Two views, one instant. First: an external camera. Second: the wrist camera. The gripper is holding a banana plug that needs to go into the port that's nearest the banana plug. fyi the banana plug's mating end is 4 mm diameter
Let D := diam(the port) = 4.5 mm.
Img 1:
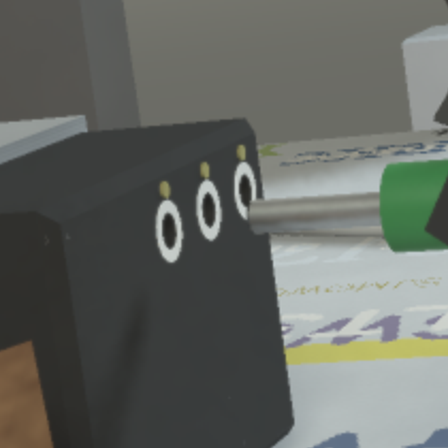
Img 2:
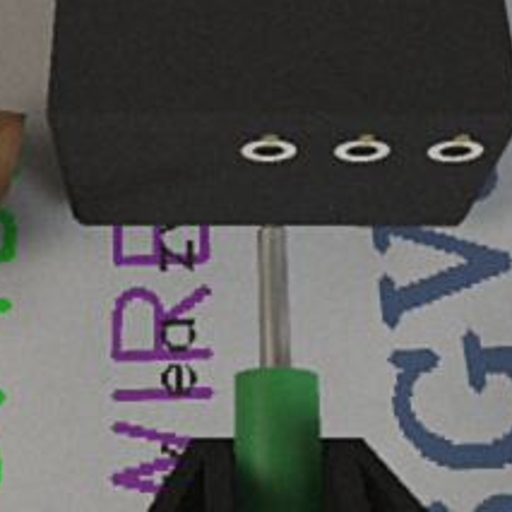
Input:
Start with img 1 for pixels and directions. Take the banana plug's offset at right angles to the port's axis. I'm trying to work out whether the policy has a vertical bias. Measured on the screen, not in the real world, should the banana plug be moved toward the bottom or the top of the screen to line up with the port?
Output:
Bottom
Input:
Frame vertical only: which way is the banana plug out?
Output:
Toward the top
